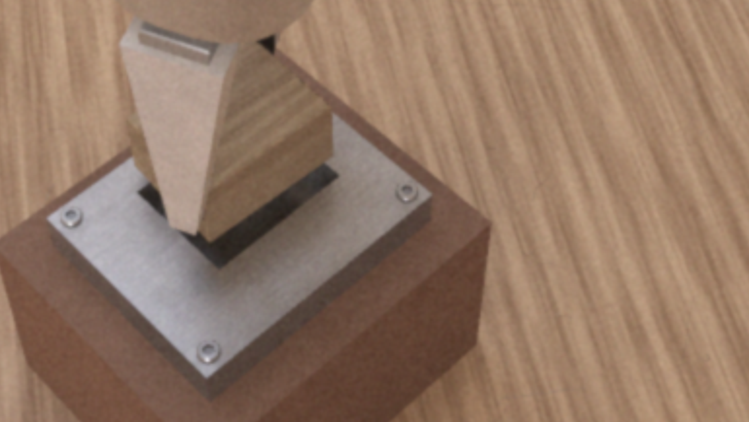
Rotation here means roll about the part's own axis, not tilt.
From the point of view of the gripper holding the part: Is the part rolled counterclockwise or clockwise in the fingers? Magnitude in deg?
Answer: clockwise, 31°

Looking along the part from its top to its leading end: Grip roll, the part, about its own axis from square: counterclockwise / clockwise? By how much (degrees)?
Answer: clockwise, 31°

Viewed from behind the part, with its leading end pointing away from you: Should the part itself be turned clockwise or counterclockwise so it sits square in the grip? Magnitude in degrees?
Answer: counterclockwise, 31°

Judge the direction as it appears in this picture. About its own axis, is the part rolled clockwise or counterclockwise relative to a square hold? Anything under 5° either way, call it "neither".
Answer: clockwise
